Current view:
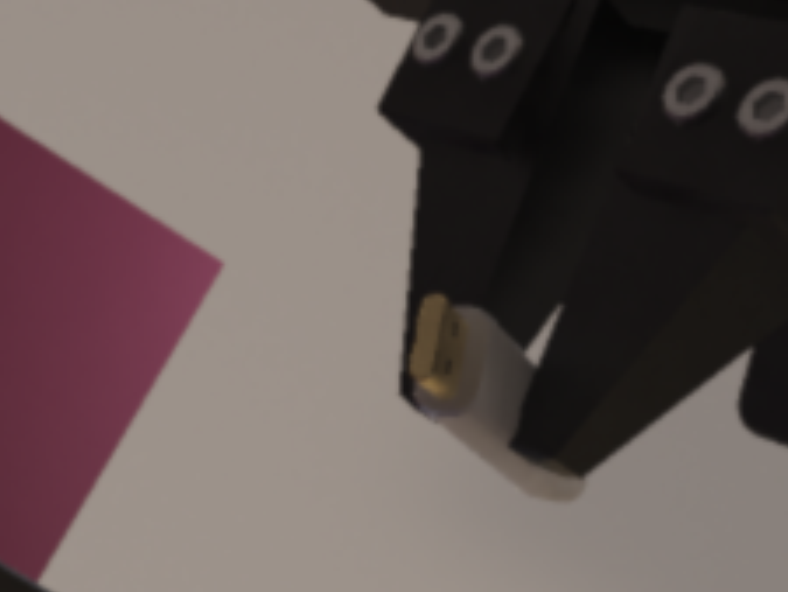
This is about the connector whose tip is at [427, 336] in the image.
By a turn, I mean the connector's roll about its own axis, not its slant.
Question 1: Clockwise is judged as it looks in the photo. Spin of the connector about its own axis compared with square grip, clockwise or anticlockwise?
anticlockwise

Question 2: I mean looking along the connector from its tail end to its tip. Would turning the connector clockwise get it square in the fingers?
no

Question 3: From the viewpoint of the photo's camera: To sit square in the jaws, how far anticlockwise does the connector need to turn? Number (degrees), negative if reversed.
-20

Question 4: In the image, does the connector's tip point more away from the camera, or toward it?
toward

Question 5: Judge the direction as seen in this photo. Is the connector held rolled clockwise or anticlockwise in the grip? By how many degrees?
anticlockwise, 20°
